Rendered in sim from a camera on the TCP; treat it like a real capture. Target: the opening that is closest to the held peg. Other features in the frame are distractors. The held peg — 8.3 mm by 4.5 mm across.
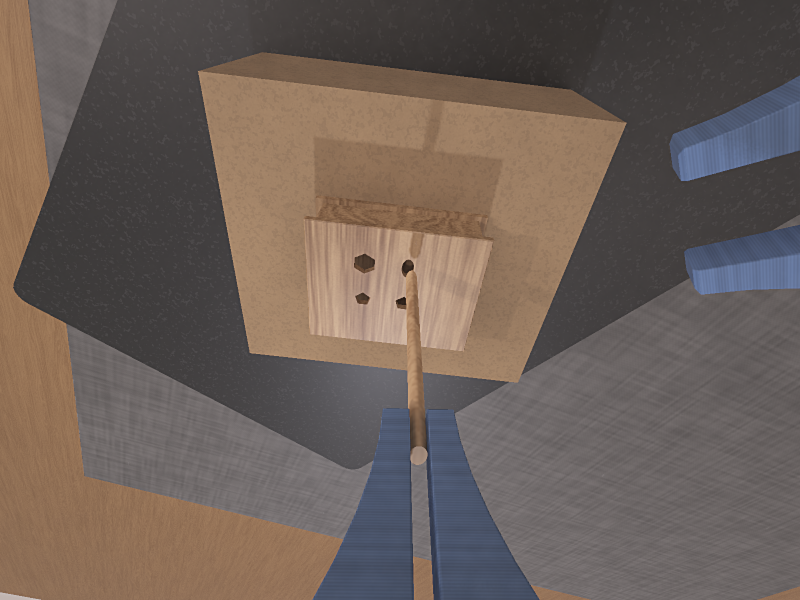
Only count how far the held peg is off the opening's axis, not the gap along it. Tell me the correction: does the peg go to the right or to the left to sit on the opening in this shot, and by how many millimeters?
To the left, 1.8 millimeters
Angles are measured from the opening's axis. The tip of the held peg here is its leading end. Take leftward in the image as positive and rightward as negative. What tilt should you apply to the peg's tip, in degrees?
-3°
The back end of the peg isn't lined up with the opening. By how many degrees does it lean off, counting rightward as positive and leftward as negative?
+3°
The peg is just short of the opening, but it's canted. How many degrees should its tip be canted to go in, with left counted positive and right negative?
-3°
